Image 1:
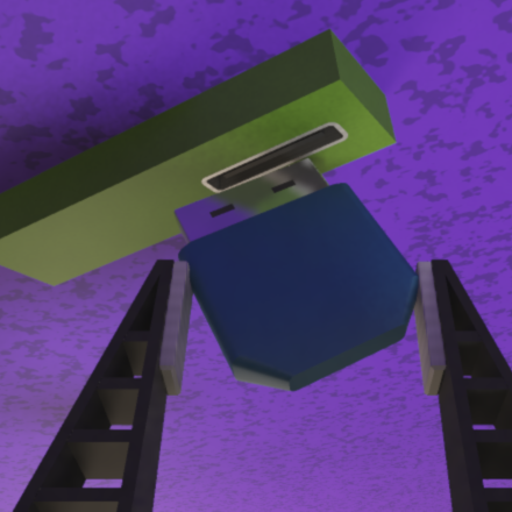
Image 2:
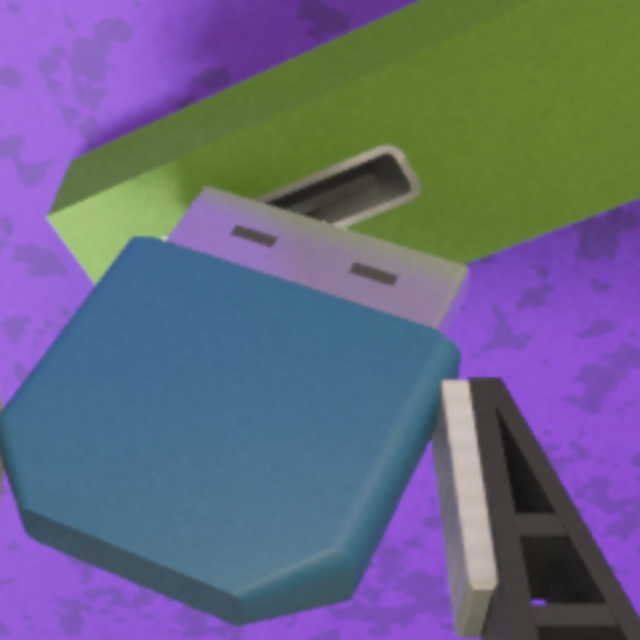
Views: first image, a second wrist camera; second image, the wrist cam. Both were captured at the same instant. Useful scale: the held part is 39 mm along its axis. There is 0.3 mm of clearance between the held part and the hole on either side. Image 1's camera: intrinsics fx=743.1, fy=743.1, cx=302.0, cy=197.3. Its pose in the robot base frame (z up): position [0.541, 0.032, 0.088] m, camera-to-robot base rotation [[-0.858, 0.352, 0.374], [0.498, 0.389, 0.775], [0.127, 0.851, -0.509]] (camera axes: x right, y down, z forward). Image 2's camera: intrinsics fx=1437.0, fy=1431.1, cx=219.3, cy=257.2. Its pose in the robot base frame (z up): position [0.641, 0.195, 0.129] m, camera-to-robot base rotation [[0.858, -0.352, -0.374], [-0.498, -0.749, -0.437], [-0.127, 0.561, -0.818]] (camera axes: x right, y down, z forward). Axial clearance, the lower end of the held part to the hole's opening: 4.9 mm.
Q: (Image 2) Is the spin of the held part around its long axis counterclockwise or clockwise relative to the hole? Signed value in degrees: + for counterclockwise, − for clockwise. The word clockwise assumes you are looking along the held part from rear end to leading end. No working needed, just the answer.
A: -31
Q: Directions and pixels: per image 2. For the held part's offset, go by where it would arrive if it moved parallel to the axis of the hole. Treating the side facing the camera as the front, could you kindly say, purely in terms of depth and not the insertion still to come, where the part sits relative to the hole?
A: In front of it
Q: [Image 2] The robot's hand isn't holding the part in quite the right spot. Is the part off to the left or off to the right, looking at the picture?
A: It's off to the right.
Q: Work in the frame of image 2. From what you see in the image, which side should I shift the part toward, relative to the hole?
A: The left
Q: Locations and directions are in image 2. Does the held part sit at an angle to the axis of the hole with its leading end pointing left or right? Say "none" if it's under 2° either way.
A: right
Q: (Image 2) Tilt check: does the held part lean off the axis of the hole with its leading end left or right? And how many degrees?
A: 18° right
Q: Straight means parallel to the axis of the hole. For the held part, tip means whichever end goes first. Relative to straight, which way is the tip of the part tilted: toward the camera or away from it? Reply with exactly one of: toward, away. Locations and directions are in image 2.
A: toward
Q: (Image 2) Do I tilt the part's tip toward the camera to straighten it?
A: No.
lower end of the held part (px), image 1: (244, 190)
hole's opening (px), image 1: (272, 159)
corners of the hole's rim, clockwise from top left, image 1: (204, 180), (332, 123), (345, 136), (219, 191)
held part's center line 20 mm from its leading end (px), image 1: (292, 267)
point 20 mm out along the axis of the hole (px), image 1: (285, 255)
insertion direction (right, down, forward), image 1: [-0.13, -0.85, 0.51]
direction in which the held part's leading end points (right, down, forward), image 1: [-0.45, -0.65, 0.62]
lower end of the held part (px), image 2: (332, 239)
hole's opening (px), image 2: (275, 223)
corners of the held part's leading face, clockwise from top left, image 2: (203, 183), (471, 265), (467, 297), (206, 214)
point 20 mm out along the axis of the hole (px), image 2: (253, 347)
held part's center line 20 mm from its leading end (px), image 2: (239, 389)
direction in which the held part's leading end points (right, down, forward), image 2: [0.45, -0.66, 0.60]
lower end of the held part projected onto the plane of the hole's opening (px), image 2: (335, 211)
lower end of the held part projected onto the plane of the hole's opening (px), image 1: (242, 168)
